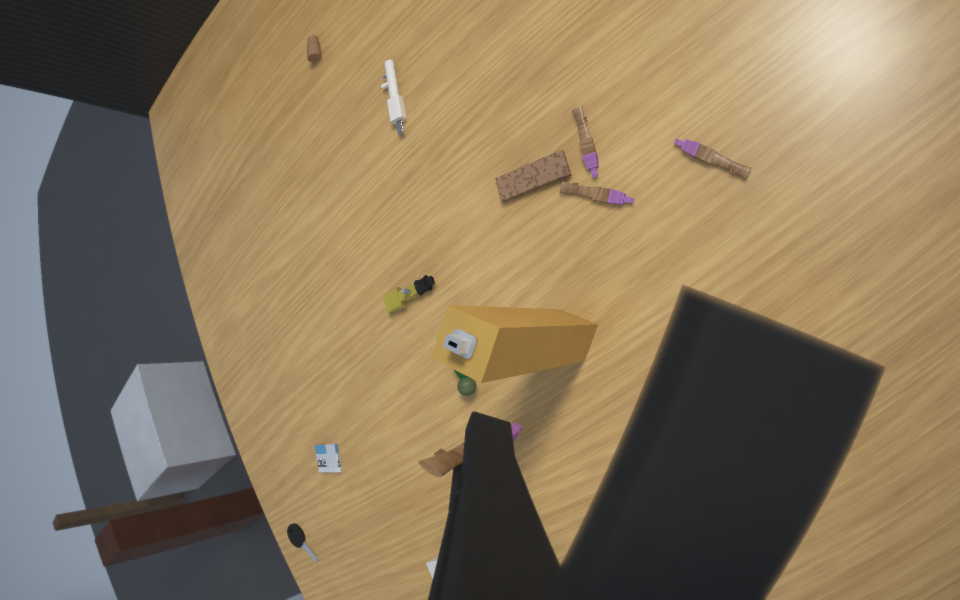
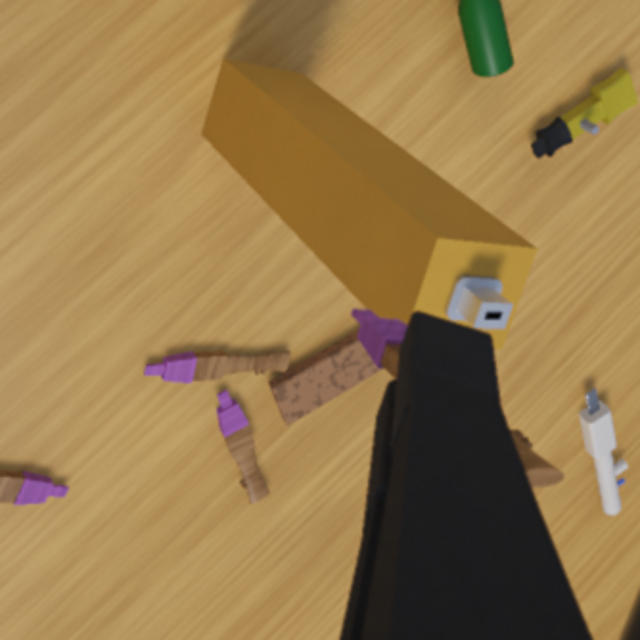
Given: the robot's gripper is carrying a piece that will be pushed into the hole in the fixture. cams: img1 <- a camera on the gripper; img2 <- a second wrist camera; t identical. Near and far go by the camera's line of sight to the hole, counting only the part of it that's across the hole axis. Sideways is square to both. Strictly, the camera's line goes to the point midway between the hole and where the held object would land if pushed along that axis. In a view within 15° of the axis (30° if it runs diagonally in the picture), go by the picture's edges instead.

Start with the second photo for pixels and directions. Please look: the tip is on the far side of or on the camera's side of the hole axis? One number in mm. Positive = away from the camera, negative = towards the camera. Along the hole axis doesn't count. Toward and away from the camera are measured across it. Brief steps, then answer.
The second photo: tip at [360, 312], hole at [493, 315]
The first photo: tip at [518, 425], hole at [452, 344]
Let g be the gap along the axis, d the offset away from the second photo's camera, and s the offset downward in the second photo
s ≈ 16.0 mm
In the second photo it looks -16.6 mm out along the axis: 0.72 g + 0.7 d - 0.03 s = -16.6
In the first photo it looks 28.8 mm across the axis (down is positive): -0.84 d - 0.54 s = 28.8
Solving: g = 20.9 mm, d = -44.6 mm
=> -44.6

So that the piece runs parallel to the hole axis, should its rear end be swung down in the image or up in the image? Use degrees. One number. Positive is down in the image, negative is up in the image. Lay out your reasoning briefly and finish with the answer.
Tip at [360, 312]
30 mm back along its center line: [459, 403]
If it were straight, that would be at [456, 415]
The difference has a component of 11.0 px up in the image
At about 7.32 px/mm, that's 11.0 / 7.32 = 1.5 mm
Its rear end leans asin(1.5 / 30) = 3° that way, so its tip points down in the image
=> +3
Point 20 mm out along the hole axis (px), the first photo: [422, 346]
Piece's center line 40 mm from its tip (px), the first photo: [449, 459]
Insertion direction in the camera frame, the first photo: [0.51, 0.03, 0.86]
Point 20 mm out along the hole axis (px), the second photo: [551, 366]
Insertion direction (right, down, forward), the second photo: [-0.50, -0.31, 0.81]
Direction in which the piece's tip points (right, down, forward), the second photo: [-0.51, -0.25, 0.82]
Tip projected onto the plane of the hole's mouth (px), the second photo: [307, 255]
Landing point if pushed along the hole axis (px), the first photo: [543, 415]

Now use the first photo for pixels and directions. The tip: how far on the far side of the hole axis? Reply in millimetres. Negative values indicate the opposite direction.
-33.2

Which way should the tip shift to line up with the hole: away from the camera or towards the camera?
Away

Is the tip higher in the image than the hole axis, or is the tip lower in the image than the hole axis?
Lower

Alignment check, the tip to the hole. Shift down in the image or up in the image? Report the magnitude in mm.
Up, 33.9 mm
